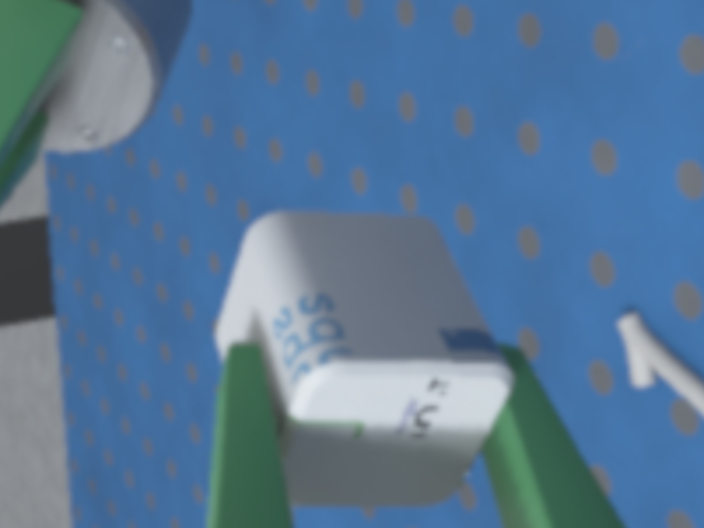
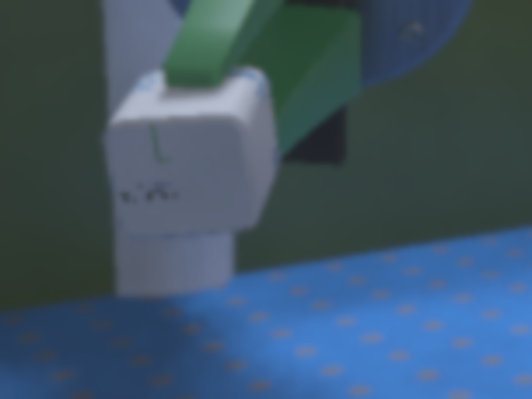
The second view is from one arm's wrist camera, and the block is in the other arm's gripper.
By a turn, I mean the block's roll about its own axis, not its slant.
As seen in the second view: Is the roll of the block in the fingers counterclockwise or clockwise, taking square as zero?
Counterclockwise
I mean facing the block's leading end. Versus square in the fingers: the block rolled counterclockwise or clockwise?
Counterclockwise
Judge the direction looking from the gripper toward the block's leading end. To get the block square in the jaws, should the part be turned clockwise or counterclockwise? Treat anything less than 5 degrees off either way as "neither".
Counterclockwise
